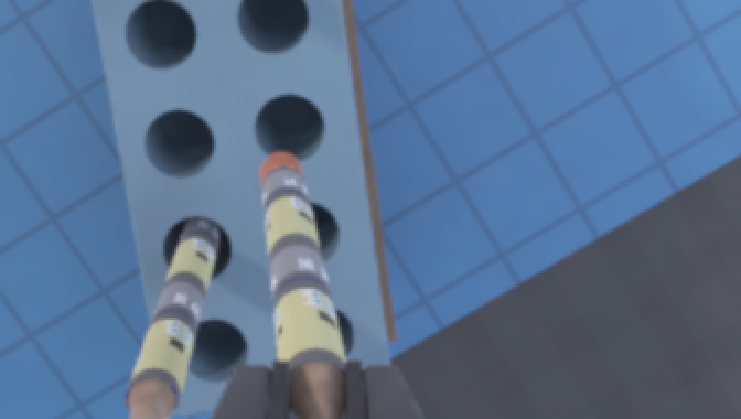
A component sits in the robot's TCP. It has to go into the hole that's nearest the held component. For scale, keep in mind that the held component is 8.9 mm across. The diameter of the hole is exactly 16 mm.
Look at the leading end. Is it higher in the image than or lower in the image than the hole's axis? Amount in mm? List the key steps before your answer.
Leading end at (281, 171), hole at (289, 128)
Gap along the axis ≈ 17.8 mm
Pushed straight in, it lands at (283, 153)
Its miss has a component of 24.2 px down in the image
Scale that way ≈ 4.3 px/mm
Offset = 24.2 / 4.3 = 5.6 mm
Answer: 5.6 mm lower
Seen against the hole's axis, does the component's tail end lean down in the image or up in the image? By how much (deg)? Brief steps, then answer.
Leading end at (281, 171)
50 mm back along its center line: (291, 234)
If it were straight, that would be at (273, 235)
The difference has a component of 0.8 px up in the image
At about 5.38 px/mm, that's 0.8 / 5.38 = 0.1 mm
Its tail end leans asin(0.1 / 50) = 0° that way
Answer: 0°
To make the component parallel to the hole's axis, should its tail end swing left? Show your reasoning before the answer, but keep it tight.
Leading end at (281, 171)
50 mm back along its center line: (291, 234)
If it were straight, that would be at (273, 235)
The difference has a component of 17.7 px right
At about 5.6 px/mm, that's 17.7 / 5.6 = 3.2 mm
Its tail end leans asin(3.2 / 50) = 4° that way, so its leading end points left
Answer: Yes
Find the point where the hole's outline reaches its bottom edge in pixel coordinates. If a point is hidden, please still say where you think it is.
(289, 163)
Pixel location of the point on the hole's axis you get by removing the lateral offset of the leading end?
(288, 145)
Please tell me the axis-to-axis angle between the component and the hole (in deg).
4
